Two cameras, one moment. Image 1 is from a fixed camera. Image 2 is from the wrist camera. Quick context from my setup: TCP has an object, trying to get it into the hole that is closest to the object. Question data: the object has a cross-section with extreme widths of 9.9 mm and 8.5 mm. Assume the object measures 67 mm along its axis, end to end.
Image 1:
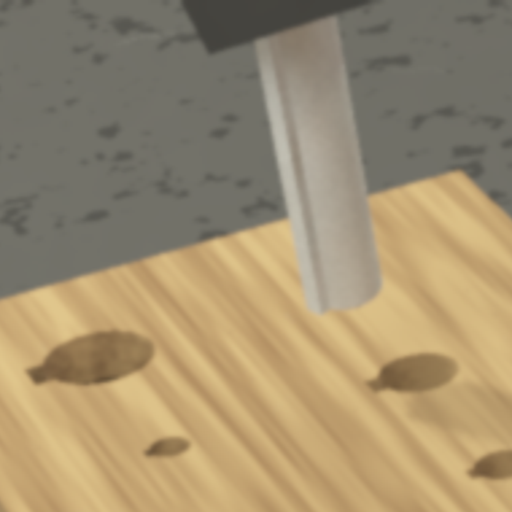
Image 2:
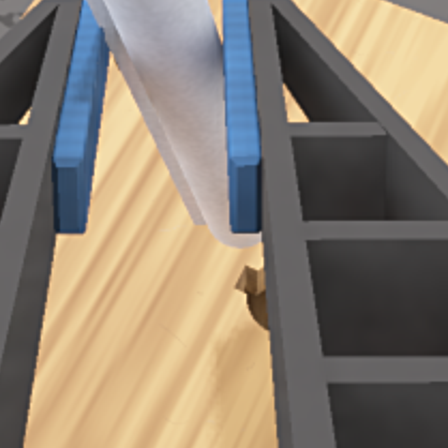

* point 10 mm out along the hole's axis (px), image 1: [405, 296]
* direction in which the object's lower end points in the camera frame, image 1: [0.04, 0.65, 0.76]
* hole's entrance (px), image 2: [286, 297]
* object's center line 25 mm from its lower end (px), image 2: [205, 123]
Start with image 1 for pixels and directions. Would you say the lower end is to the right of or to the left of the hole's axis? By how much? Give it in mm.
6.6 mm left
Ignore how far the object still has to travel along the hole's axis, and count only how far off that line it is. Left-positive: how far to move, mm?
-6.6 mm
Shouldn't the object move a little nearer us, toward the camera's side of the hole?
No
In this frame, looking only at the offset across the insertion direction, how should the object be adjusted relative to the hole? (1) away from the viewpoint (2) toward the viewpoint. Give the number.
1
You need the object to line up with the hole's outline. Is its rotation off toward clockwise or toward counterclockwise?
It's off toward counterclockwise.
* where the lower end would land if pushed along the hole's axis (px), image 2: [240, 267]
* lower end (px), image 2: [241, 213]
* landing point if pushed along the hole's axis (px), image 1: [363, 384]
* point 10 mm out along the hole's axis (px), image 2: [288, 255]
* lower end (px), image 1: [346, 287]
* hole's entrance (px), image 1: [418, 372]
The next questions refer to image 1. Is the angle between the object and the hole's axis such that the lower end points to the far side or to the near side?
far side
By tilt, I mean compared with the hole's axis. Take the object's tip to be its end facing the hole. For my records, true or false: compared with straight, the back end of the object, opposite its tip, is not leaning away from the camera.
True
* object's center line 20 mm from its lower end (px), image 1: [320, 149]
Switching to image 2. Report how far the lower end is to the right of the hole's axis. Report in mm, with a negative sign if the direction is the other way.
-5.7
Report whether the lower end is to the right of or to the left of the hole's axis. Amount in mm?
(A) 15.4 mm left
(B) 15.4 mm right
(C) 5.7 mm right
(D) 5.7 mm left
D
